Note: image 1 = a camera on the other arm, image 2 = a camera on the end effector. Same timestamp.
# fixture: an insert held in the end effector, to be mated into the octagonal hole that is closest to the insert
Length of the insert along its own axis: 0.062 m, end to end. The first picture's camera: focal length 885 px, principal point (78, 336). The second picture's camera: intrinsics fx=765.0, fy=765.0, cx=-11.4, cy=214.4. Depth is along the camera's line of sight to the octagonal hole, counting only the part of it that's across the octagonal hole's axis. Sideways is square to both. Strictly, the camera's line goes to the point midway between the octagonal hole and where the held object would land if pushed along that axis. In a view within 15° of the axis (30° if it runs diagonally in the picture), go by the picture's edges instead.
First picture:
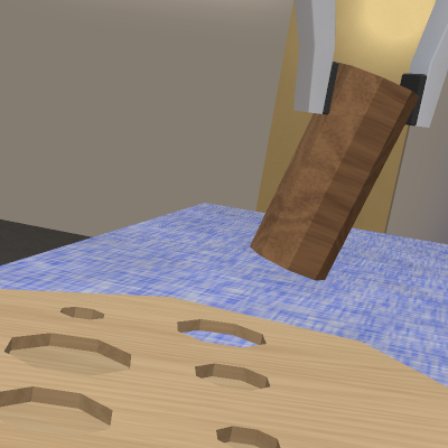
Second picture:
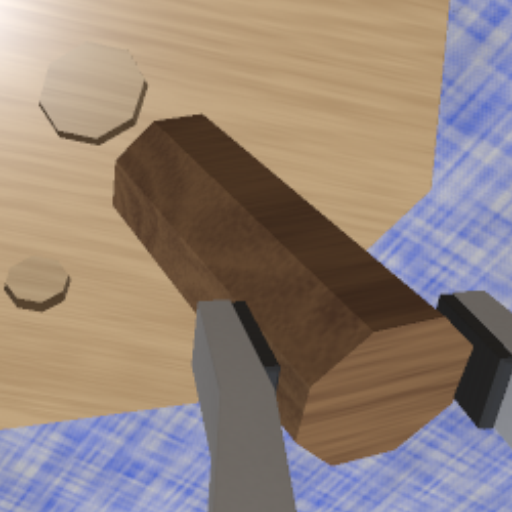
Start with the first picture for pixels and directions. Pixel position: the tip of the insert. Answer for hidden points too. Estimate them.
(287, 263)
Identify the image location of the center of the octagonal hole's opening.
(232, 376)
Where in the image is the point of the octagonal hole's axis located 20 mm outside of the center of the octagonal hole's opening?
(242, 319)
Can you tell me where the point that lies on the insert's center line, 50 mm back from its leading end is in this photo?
(359, 116)
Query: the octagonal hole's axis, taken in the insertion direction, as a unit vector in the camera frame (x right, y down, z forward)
[-0.12, 0.95, 0.28]
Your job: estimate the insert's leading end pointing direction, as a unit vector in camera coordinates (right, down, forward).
[-0.38, 0.88, 0.30]
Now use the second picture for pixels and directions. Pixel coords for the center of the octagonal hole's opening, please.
(93, 95)
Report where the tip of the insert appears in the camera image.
(171, 173)
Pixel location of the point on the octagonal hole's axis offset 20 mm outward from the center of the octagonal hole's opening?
(104, 124)
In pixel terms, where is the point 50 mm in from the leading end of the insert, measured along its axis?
(328, 336)
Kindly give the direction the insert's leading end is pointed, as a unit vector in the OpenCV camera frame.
[-0.26, -0.51, 0.82]
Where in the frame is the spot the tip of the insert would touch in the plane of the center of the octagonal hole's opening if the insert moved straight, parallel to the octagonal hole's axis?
(135, 104)
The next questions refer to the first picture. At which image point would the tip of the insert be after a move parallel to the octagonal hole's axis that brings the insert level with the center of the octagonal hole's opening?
(264, 381)
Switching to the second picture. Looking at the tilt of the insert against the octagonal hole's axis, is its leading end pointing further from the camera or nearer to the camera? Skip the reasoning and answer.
Nearer
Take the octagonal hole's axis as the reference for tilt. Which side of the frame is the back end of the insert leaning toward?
Right
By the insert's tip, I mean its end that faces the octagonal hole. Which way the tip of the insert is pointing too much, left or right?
It points too much to the left.
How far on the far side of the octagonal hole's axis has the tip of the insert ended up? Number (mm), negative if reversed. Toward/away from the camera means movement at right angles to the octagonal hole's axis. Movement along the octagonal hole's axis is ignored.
+7.0
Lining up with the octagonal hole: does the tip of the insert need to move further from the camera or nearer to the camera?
Nearer
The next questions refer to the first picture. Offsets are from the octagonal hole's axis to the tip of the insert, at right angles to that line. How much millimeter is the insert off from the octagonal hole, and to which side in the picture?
10.8 mm to the right
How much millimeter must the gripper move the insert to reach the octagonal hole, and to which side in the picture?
10.8 mm to the left
